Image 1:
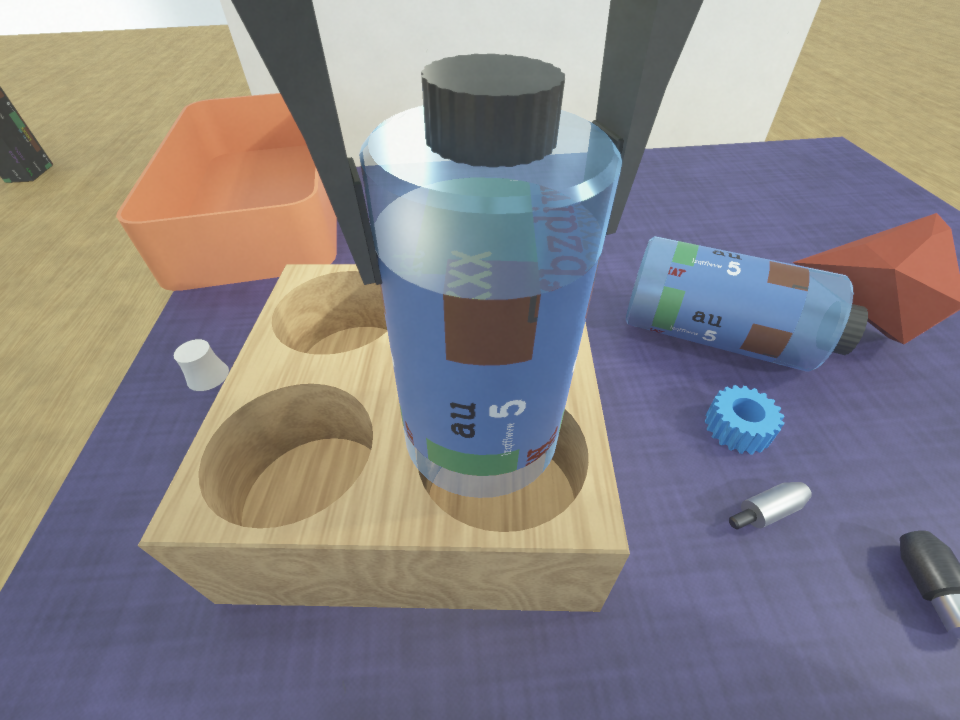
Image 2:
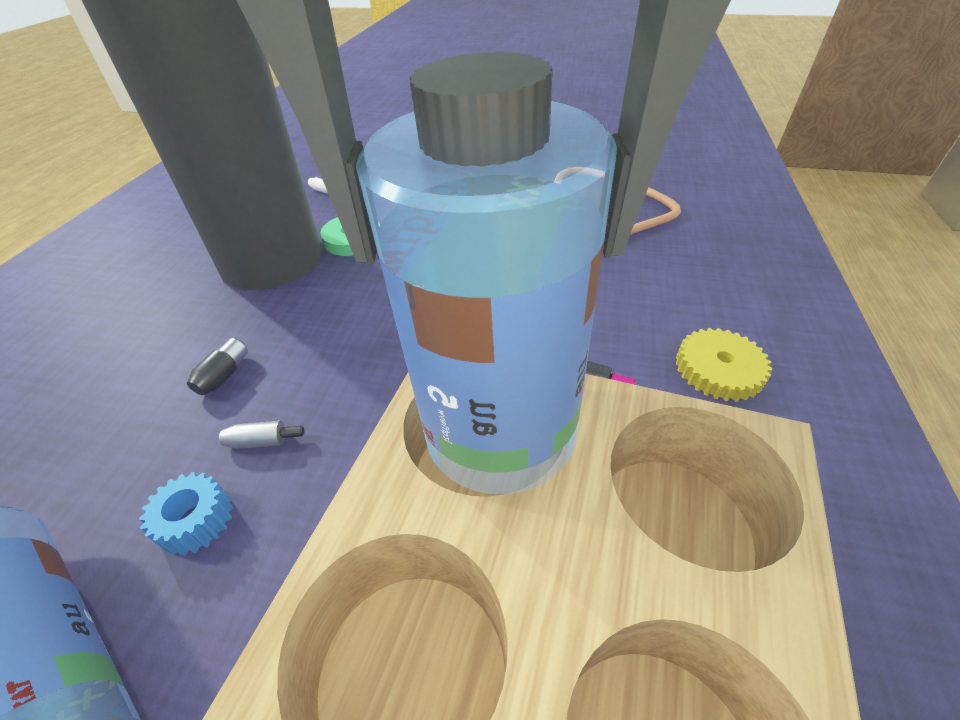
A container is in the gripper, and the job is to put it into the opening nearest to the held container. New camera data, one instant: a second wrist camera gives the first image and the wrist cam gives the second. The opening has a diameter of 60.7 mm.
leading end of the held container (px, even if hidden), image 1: (481, 431)
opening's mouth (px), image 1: (502, 449)
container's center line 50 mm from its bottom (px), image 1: (484, 326)
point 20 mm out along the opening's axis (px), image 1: (502, 414)
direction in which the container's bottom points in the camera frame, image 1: [-0.02, 0.70, 0.72]
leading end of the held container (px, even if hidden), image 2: (500, 428)
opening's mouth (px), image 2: (484, 421)
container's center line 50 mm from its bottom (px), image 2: (494, 324)
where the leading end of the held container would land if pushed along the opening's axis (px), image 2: (500, 435)
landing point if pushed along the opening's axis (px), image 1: (481, 438)
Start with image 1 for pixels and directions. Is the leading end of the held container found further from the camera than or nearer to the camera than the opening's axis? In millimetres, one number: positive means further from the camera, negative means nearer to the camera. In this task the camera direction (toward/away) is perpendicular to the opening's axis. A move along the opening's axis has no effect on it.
4.4
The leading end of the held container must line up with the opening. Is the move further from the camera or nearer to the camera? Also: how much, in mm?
nearer, 4.4 mm
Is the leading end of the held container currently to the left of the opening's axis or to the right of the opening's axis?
left
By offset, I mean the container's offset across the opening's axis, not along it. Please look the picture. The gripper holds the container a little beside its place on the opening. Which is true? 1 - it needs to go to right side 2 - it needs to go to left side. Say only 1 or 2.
1
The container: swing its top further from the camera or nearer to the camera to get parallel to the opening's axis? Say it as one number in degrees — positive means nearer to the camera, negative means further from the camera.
0
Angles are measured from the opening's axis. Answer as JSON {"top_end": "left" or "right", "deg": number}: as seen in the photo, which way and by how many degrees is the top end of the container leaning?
{"top_end": "right", "deg": 2}
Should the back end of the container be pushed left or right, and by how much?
Left, 2°
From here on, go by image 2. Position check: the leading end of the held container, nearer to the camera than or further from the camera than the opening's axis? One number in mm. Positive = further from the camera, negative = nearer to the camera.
-6.4
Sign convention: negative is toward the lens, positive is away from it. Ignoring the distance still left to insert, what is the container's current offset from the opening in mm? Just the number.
-6.4
